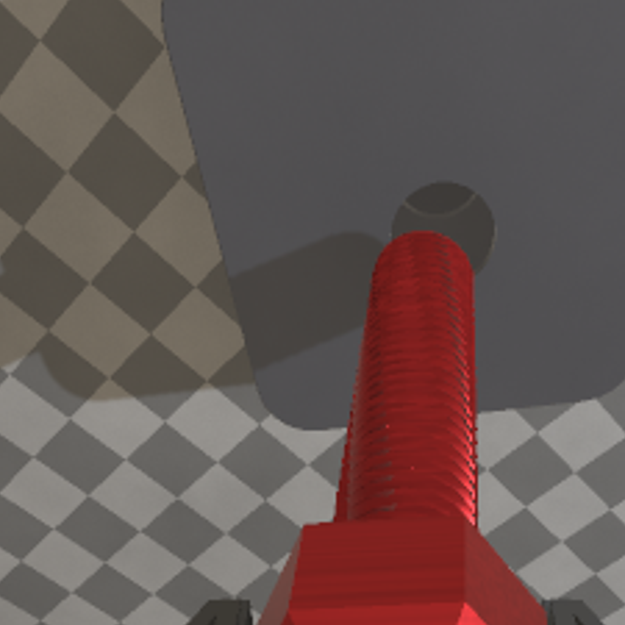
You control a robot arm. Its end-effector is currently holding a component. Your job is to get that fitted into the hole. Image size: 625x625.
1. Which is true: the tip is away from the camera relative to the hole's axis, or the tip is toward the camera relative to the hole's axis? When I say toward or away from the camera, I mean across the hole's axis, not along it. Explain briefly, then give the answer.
Tip at (422, 279), hole at (443, 236)
Gap along the axis ≈ 13.9 mm
Pushed straight in, it lands at (421, 249)
Its miss has a component of 10.6 px away from the camera
Scale that way ≈ 4.94 px/mm
Offset = 10.6 / 4.94 = 2.1 mm
Final answer: away

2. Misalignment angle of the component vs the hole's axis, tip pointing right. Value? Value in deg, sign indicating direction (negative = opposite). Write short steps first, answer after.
Tip at (422, 279)
50 mm back along its center line: (413, 418)
If it were straight, that would be at (429, 419)
The difference has a component of 16.3 px left
At about 6.39 px/mm, that's 16.3 / 6.39 = 2.6 mm
Its tail end leans asin(2.6 / 50) = 3° that way, so its tip points right
Final answer: 3

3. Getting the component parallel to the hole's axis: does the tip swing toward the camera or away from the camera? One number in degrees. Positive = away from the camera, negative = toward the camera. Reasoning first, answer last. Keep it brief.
Tip at (422, 279)
50 mm back along its center line: (413, 418)
If it were straight, that would be at (429, 419)
The difference has a component of 1.9 px toward the camera
At about 5.58 px/mm, that's 1.9 / 5.58 = 0.3 mm
Its tail end leans asin(0.3 / 50) = 0° that way
Final answer: 0
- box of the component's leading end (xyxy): [376, 232, 469, 323]
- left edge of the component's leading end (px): (376, 282)
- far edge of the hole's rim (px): (446, 287)
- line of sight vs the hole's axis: 22°
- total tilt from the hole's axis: 3°
